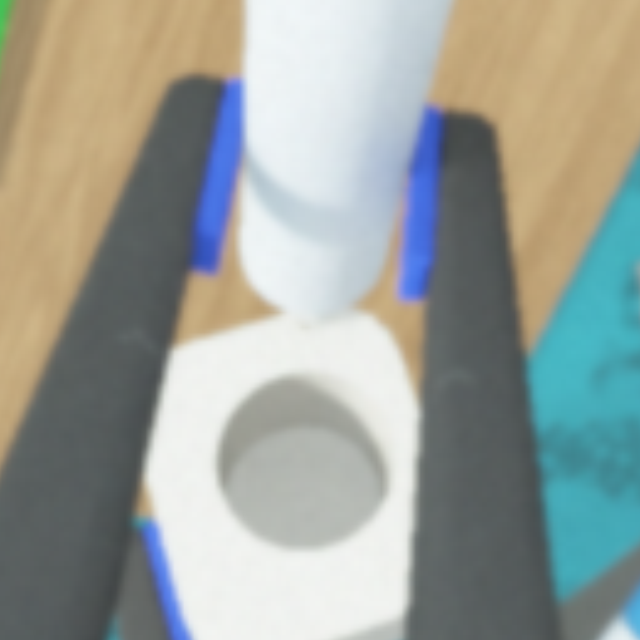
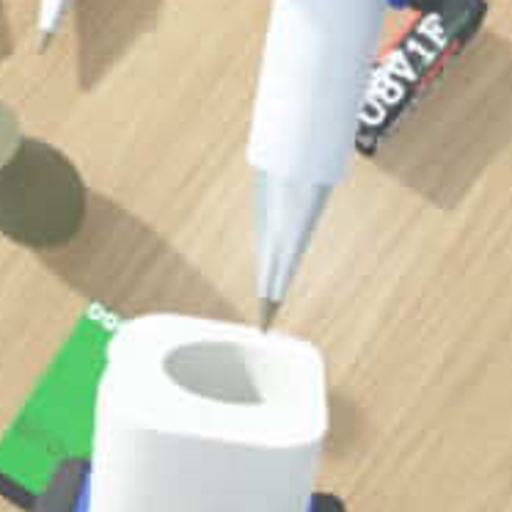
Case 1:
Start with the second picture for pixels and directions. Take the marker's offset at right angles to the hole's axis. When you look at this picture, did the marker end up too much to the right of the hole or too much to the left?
right
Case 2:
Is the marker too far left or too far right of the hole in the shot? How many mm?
Right, 3.7 mm
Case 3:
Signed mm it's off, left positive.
-3.7 mm
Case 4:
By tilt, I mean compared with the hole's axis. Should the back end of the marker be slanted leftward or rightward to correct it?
It should be slanted leftward.
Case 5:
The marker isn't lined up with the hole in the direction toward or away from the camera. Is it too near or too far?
Too far
